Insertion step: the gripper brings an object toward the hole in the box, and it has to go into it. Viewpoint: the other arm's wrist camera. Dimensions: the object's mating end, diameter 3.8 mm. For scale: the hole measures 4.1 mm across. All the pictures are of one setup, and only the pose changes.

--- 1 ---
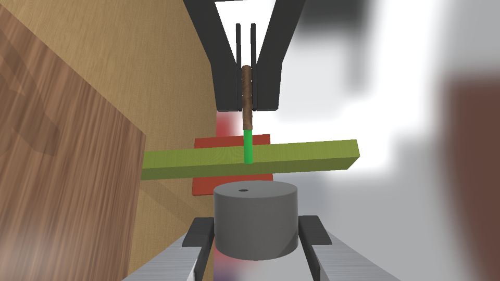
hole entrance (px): (243, 190)
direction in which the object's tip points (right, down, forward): [0.02, 1.00, 0.02]

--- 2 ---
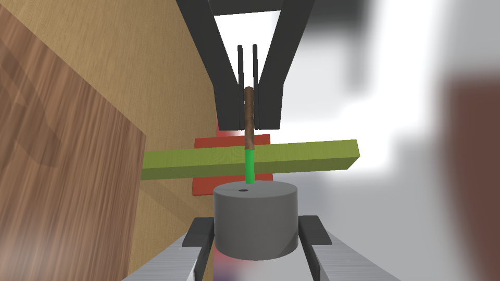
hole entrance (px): (243, 190)
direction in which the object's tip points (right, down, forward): [0.01, 0.99, -0.11]

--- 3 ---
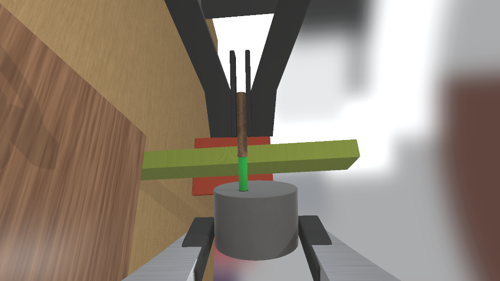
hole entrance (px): (243, 190)
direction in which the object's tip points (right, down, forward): [0.02, 1.00, 0.02]

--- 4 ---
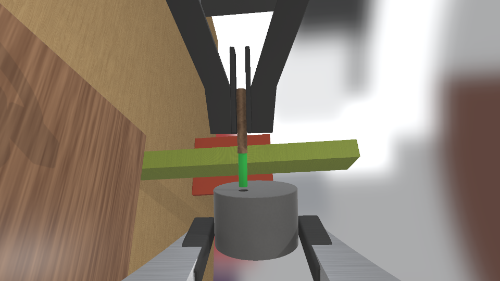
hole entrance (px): (243, 190)
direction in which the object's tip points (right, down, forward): [0.02, 1.00, 0.02]

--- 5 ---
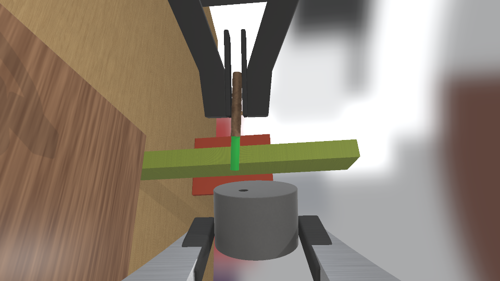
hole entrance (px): (243, 190)
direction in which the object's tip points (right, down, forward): [-0.03, 1.00, 0.02]
